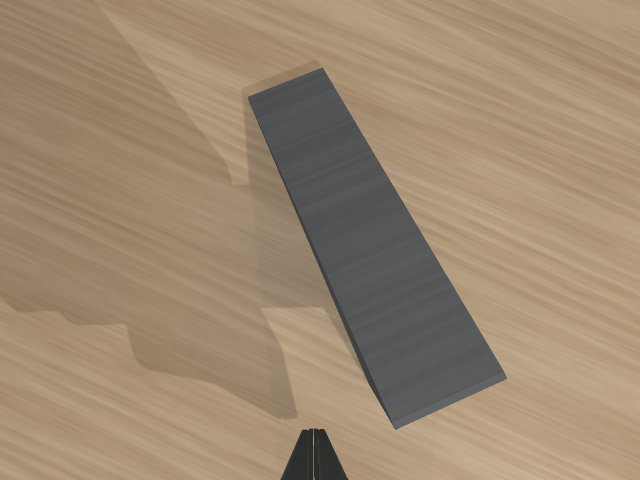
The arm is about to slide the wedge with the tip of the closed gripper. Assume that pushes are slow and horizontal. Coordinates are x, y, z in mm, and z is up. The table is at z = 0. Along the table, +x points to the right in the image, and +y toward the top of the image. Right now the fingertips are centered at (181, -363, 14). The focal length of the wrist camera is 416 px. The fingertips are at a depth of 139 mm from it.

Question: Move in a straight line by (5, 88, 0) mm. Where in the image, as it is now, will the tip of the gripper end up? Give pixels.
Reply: (328, 192)

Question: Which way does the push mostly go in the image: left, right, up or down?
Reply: up

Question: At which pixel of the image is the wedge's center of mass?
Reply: (369, 261)

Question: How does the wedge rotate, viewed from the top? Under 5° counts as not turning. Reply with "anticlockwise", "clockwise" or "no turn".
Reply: clockwise
